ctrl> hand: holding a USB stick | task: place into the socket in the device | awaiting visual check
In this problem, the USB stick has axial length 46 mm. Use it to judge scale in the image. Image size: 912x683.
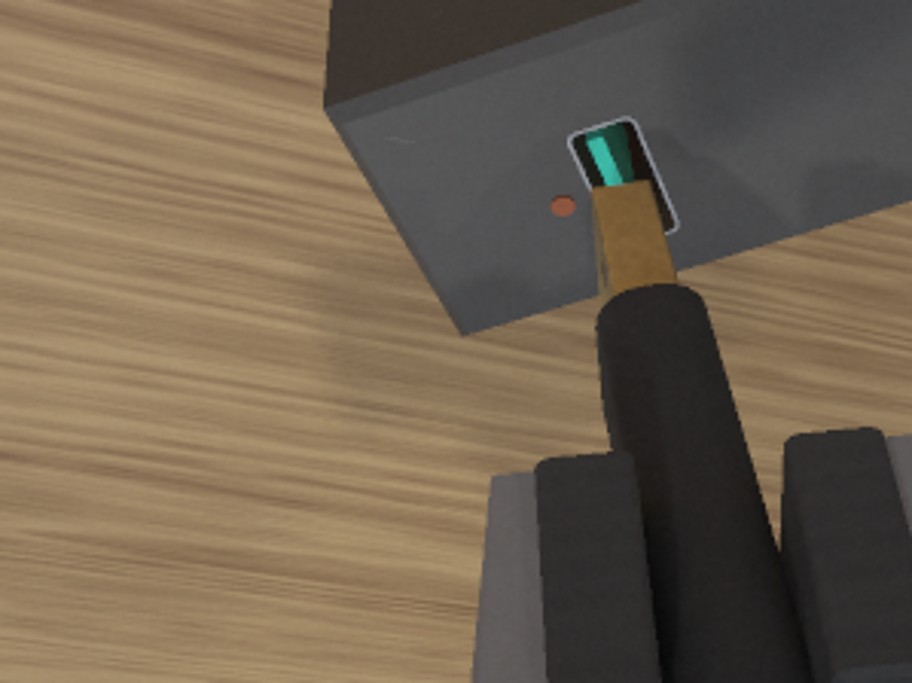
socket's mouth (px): (624, 184)
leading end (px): (624, 243)
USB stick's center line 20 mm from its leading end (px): (673, 439)
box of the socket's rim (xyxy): [568, 117, 677, 245]
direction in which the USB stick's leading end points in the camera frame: [-0.15, -0.68, 0.72]
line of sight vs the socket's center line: 41°

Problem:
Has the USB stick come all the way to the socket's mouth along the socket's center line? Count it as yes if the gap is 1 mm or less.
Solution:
no
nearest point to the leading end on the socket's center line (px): (637, 274)
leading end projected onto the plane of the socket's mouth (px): (612, 153)

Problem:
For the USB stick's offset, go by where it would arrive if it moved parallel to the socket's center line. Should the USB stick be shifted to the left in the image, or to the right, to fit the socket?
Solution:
It should be shifted to the right.

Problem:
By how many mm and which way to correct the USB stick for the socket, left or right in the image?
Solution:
0.7 mm right

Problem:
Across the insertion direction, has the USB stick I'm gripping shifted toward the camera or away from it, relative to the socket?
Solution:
It has shifted toward the camera.

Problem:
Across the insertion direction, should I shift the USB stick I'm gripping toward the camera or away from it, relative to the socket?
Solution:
I should shift it away from the camera.

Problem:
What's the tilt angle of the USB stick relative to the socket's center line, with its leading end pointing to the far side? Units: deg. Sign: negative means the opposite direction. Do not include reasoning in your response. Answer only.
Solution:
1

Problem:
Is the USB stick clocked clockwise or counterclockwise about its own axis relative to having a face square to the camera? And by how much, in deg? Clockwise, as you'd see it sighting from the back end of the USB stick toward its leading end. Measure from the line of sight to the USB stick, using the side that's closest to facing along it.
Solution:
clockwise, 8°

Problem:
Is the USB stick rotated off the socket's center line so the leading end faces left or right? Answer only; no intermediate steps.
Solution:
left

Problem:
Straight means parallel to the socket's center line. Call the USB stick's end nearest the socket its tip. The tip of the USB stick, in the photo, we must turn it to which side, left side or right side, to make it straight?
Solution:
right

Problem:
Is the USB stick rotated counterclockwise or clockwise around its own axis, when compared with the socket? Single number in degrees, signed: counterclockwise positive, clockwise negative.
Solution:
-16

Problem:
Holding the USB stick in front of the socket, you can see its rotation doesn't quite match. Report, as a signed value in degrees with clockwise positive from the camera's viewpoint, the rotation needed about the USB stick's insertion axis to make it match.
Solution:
-16 degrees
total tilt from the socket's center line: 4°
